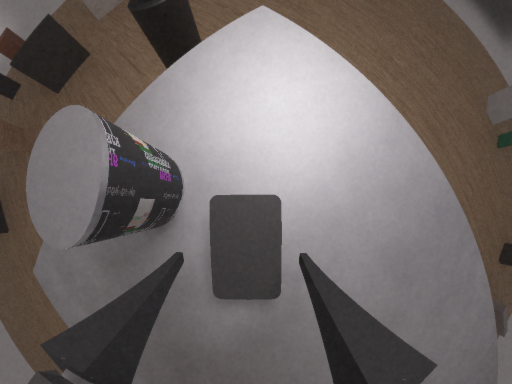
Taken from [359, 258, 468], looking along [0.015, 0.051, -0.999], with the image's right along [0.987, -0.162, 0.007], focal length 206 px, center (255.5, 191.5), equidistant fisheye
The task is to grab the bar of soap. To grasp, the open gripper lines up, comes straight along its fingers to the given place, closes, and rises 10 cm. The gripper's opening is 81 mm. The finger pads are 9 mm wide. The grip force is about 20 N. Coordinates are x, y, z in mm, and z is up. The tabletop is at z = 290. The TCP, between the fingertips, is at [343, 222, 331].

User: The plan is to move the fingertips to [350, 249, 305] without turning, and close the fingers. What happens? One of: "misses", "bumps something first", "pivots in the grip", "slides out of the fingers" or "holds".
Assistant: holds

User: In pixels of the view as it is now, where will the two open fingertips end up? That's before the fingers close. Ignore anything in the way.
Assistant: [195, 216] and [295, 216]

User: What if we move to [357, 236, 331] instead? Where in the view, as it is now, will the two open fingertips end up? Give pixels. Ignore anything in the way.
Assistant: [197, 235] and [315, 234]

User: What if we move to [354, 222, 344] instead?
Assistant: [192, 259] and [320, 259]

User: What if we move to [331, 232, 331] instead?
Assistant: [165, 244] and [279, 246]

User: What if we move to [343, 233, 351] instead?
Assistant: [169, 248] and [304, 250]
